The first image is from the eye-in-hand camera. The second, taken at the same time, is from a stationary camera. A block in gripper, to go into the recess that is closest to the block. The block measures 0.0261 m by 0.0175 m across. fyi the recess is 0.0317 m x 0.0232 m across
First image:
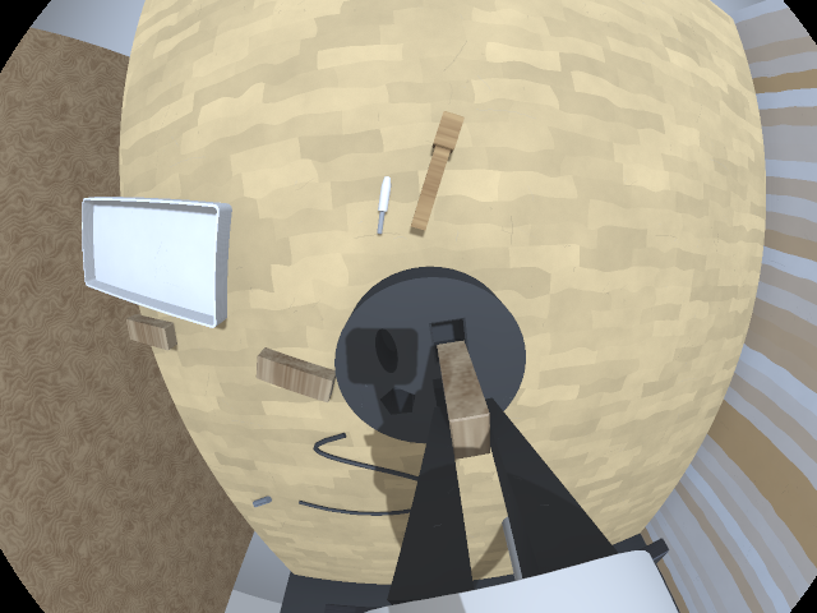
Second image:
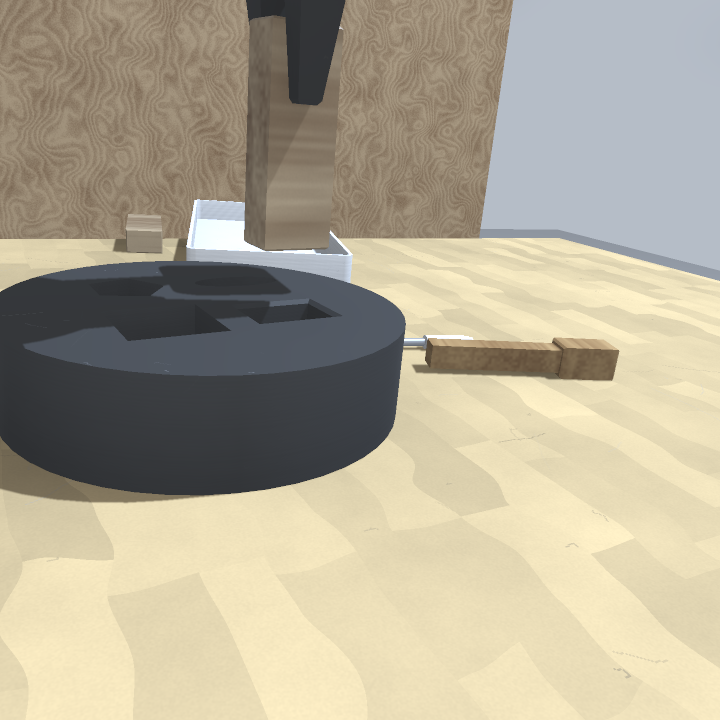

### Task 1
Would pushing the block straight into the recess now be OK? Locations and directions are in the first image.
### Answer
Yes. It's lined up and straight, so slide it straight in.
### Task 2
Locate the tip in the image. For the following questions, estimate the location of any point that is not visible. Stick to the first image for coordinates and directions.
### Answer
(452, 359)
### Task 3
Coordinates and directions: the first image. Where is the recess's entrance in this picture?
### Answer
(449, 342)
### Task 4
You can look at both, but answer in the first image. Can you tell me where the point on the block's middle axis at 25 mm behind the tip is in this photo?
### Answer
(457, 380)
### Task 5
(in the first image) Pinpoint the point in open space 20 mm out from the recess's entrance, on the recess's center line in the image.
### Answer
(453, 355)
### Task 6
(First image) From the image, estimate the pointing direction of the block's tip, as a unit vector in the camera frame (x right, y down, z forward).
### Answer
[-0.01, -0.33, 0.94]
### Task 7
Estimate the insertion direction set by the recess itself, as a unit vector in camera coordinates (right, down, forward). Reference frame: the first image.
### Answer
[-0.01, -0.33, 0.94]
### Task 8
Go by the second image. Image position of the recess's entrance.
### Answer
(286, 310)
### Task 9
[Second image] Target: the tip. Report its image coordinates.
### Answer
(286, 245)
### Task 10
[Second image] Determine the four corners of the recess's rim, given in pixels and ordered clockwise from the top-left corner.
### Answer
(235, 305), (308, 299), (337, 315), (261, 322)
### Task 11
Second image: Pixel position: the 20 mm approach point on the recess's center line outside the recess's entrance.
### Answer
(289, 258)
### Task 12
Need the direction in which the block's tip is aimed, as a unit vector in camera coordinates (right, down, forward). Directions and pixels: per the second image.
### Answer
[-0.08, 0.94, 0.34]
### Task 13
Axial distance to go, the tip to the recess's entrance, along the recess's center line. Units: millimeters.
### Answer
25 mm
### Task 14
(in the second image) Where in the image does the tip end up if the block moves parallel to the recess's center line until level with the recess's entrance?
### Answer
(283, 309)
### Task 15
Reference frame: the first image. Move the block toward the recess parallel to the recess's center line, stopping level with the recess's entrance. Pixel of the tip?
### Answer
(448, 343)
